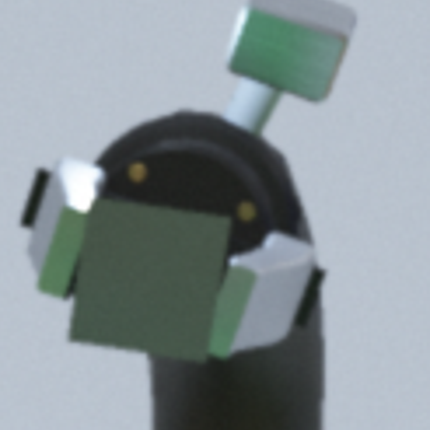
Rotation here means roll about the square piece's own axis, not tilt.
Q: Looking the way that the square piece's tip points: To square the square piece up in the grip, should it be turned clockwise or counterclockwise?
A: counterclockwise
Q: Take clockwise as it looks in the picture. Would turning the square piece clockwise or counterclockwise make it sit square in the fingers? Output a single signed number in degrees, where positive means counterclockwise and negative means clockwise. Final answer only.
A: -11
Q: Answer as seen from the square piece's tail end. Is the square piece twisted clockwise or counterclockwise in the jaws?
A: clockwise
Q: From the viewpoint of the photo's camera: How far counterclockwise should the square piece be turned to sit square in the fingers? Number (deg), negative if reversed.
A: -11
